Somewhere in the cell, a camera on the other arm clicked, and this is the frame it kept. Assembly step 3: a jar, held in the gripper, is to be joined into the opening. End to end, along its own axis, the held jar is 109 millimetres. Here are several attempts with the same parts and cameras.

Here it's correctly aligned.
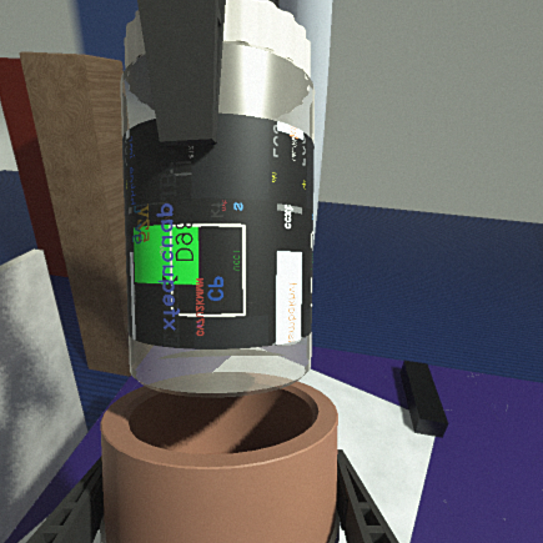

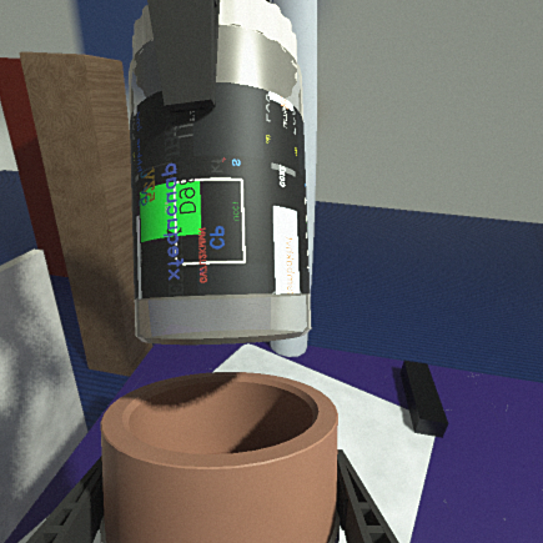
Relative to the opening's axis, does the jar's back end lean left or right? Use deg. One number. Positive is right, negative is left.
-1
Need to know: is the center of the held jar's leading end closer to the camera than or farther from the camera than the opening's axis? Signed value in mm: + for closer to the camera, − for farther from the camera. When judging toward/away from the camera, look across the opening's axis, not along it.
-4.5
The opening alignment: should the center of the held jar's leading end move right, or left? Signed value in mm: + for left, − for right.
1.1
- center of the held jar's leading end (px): (225, 335)
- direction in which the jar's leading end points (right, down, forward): [0.03, 1.00, -0.02]

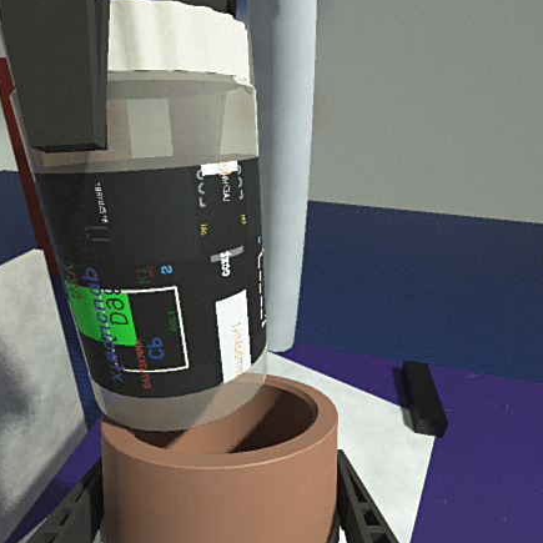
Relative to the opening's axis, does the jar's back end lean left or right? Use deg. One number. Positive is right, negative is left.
-6
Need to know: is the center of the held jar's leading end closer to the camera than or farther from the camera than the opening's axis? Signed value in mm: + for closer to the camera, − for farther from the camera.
-9.0
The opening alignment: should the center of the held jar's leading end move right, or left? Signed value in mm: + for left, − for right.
-14.0
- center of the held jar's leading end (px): (185, 373)
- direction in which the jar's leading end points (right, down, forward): [0.05, 0.91, 0.41]

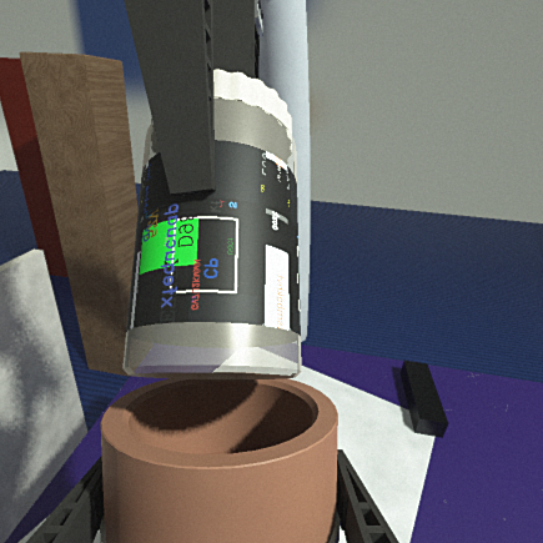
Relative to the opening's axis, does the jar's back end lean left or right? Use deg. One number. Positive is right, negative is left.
2
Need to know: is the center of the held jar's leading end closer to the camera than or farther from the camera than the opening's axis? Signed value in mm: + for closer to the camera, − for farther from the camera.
-1.0
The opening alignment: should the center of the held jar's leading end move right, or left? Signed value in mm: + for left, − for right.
-3.1
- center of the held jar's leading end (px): (214, 376)
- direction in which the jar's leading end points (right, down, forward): [-0.01, 0.97, -0.25]

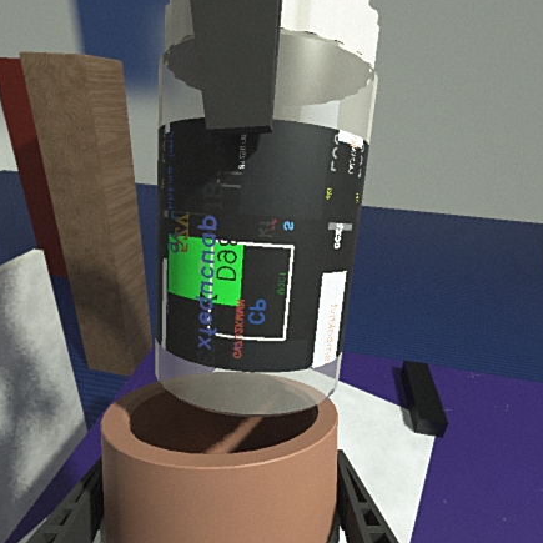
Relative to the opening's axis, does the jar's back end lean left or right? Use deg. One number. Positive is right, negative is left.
4
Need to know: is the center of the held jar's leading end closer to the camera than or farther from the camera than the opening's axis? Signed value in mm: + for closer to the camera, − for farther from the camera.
2.8
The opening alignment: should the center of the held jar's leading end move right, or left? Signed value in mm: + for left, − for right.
9.0
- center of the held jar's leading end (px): (247, 371)
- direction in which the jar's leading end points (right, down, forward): [-0.07, 0.97, 0.22]
